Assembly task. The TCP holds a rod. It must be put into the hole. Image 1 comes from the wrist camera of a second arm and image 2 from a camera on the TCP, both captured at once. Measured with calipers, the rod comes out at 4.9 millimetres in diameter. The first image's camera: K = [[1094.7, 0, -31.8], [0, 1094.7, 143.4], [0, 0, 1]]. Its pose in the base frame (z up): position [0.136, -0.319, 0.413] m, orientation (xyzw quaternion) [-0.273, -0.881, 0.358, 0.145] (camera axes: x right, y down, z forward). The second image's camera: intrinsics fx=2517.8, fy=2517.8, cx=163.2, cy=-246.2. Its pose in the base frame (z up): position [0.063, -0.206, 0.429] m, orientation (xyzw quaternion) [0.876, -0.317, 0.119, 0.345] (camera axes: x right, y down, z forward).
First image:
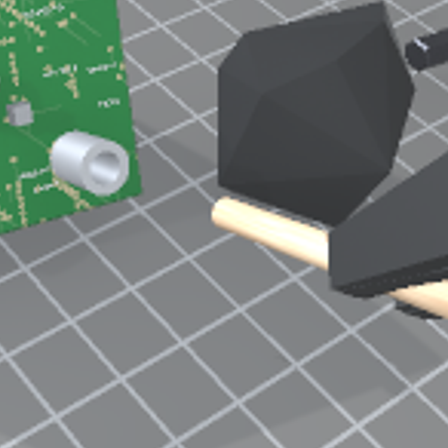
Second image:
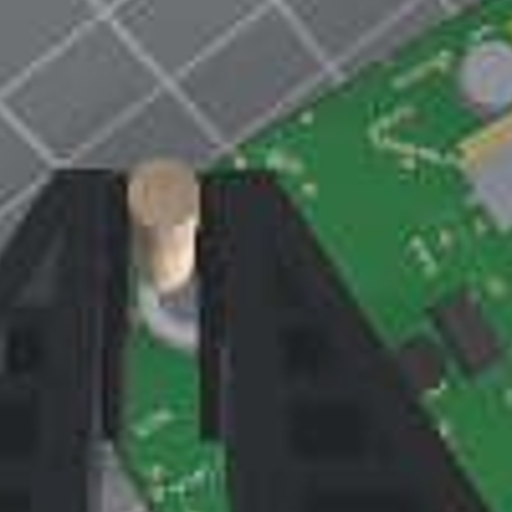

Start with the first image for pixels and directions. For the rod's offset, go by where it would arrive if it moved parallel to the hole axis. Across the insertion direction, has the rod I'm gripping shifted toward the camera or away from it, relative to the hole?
It has shifted away from the camera.
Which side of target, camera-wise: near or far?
Far.
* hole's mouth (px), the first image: [105, 168]
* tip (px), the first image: [225, 213]
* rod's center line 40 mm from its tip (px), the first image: [413, 284]
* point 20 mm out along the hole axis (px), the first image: [161, 189]
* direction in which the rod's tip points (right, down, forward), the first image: [-0.36, -0.16, 0.92]
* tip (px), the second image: [163, 263]
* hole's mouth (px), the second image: [189, 293]
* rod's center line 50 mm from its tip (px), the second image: [163, 202]
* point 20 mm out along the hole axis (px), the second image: [191, 277]
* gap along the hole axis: 35.1 mm
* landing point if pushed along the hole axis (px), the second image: [163, 292]
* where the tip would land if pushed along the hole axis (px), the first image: [116, 172]
